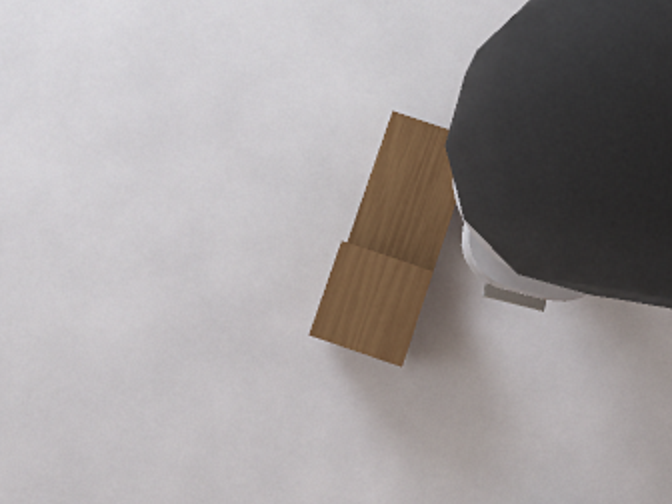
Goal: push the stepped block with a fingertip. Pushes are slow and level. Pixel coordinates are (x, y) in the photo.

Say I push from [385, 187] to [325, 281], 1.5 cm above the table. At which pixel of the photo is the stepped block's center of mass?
[388, 261]

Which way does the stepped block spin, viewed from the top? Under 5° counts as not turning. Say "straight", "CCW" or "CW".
CCW
